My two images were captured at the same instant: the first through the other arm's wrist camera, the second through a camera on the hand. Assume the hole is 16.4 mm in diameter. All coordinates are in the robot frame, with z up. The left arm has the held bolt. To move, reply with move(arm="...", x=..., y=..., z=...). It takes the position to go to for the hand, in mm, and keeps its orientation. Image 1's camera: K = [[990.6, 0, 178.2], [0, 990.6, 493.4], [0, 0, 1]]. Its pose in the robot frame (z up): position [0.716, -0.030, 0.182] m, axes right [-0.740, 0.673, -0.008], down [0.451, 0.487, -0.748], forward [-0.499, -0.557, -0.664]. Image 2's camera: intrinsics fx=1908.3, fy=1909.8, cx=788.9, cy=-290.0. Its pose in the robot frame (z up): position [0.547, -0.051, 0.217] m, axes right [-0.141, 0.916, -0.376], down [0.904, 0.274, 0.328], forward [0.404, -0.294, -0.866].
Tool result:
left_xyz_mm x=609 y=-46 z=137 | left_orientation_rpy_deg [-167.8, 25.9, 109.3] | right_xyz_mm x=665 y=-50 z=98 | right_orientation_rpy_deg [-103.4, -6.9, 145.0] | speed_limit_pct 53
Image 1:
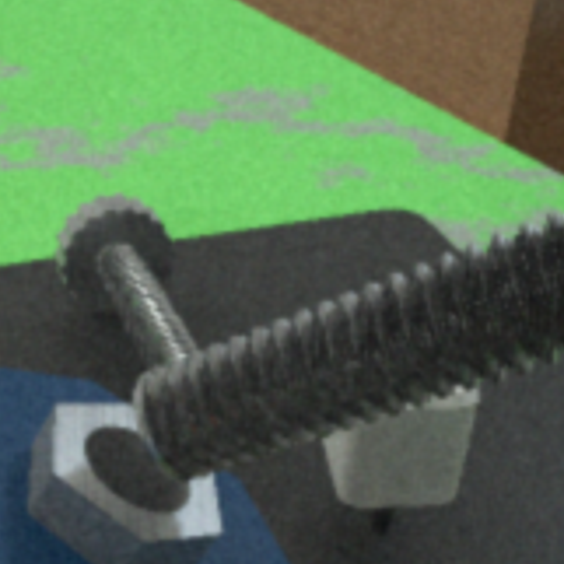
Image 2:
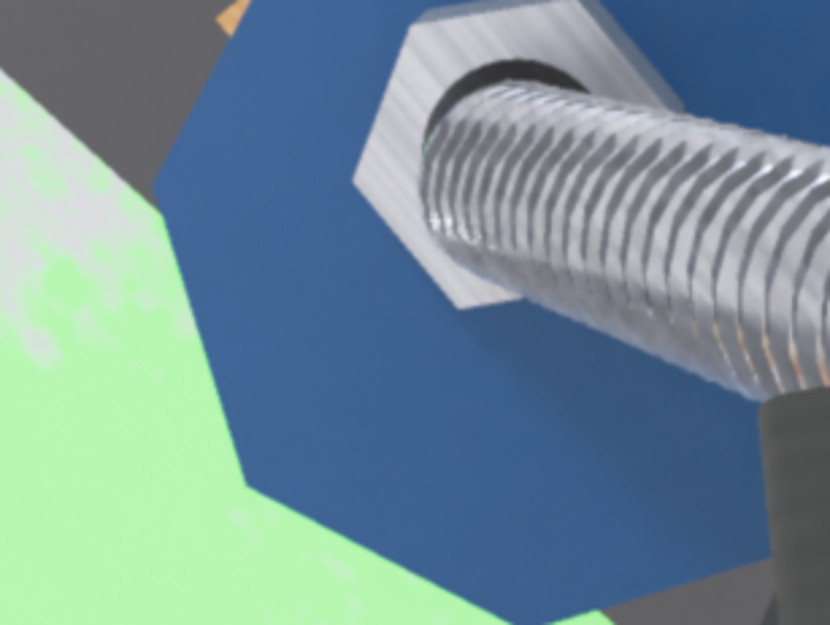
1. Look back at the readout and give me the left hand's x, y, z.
x=609 y=-46 z=137
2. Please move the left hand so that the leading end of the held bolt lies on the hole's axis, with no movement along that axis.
move(arm="left", x=609, y=-46, z=137)
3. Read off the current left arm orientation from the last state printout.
[-167.8, 25.9, 109.3]
